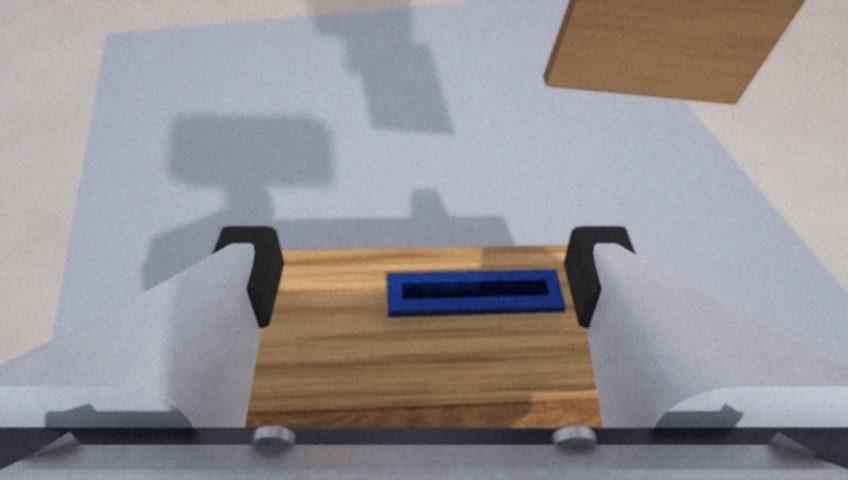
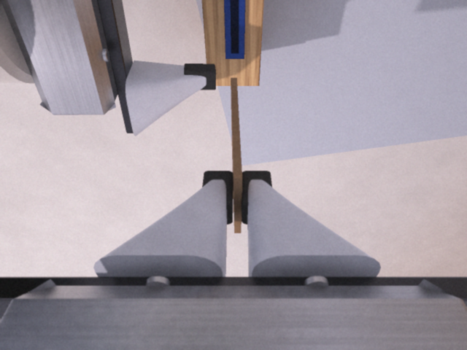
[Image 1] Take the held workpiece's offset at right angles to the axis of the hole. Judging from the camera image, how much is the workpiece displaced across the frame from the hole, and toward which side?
19 mm toward the right
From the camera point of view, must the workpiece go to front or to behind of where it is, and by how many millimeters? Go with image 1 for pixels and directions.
To front, 9 mm
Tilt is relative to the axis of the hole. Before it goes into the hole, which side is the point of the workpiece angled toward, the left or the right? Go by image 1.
It's angled toward the left.
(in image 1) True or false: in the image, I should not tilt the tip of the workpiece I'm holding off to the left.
True
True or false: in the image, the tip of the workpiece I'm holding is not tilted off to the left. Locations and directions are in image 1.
False
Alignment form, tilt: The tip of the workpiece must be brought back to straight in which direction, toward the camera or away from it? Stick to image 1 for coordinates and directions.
The tip must be brought back 5° away from the camera.
